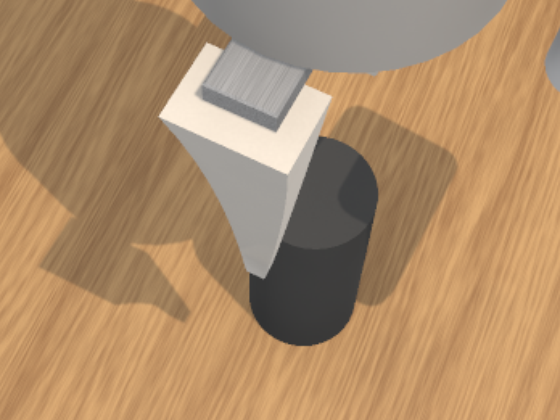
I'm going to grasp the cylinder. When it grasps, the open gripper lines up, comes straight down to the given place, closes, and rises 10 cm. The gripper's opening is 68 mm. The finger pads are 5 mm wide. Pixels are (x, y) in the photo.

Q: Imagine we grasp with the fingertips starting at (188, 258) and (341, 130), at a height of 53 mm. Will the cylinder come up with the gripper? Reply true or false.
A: false
